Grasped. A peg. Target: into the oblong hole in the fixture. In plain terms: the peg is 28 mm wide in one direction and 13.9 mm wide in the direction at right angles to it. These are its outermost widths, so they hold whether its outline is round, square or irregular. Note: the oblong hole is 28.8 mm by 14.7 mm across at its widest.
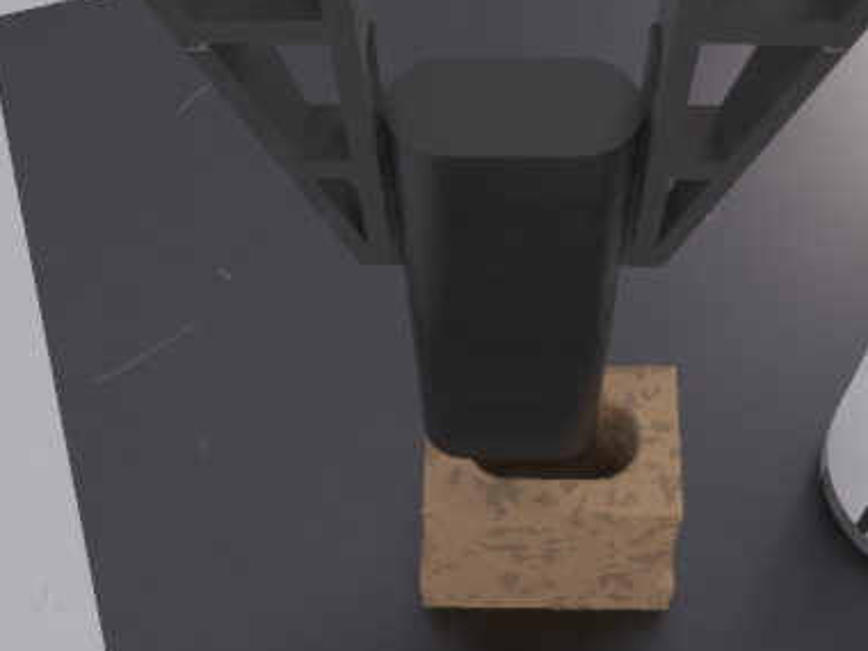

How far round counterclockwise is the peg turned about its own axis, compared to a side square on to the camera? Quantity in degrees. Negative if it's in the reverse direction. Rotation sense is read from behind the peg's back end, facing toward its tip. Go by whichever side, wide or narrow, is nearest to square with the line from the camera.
0
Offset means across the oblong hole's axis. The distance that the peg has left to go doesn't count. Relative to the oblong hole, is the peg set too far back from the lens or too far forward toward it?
Too far forward toward the lens, 1.4 mm.
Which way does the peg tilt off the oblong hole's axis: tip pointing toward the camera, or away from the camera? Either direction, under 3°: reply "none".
none
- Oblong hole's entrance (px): [552, 437]
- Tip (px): [510, 421]
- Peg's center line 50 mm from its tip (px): [512, 218]
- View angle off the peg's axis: 30°
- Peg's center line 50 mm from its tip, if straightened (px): [512, 218]
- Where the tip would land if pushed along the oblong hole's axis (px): [510, 443]
